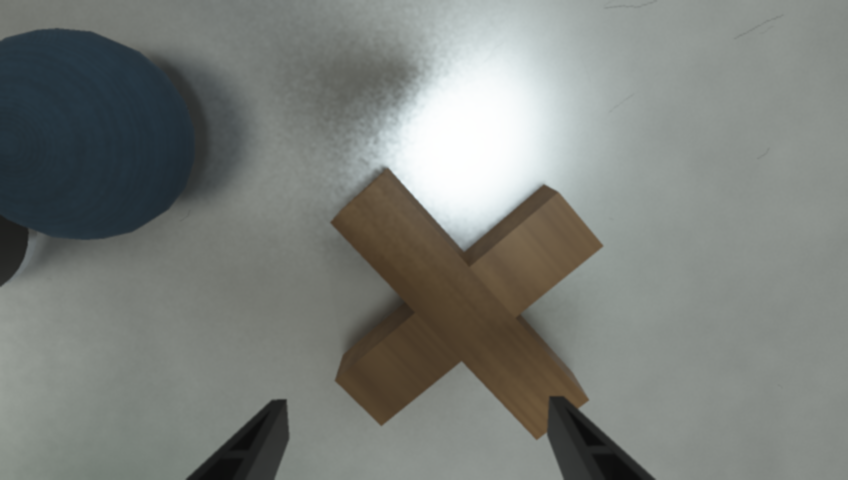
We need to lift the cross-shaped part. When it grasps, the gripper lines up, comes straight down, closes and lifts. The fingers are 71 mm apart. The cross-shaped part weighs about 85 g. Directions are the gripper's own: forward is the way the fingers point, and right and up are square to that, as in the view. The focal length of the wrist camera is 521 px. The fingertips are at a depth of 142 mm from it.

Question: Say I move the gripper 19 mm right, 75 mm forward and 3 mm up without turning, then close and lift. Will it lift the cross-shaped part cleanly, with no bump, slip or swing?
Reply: Yes
